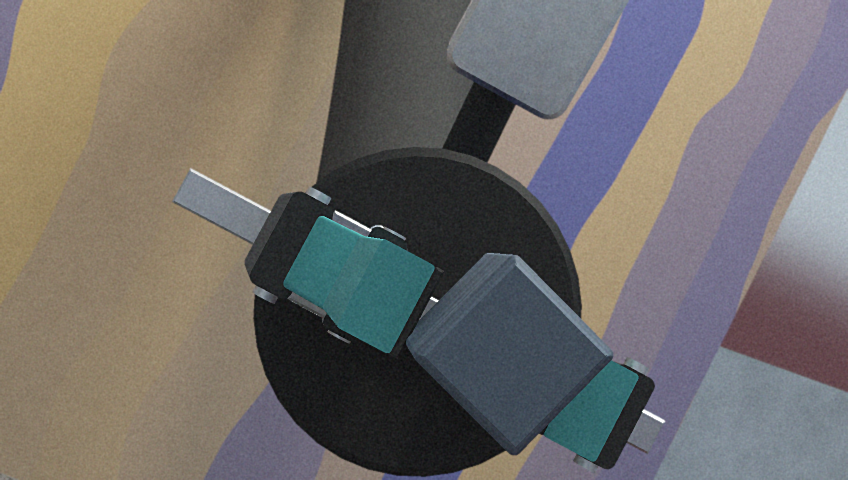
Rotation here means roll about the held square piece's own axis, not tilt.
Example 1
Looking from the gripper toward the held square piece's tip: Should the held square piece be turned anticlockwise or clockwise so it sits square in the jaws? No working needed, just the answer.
clockwise

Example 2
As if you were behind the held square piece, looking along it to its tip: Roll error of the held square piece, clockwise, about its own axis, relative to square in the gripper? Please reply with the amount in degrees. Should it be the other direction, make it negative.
-17
